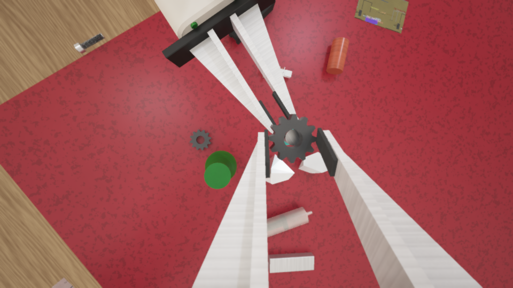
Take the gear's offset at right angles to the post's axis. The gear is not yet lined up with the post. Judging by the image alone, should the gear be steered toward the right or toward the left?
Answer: Toward the right
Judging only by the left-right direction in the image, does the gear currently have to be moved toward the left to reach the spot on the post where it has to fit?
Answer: No
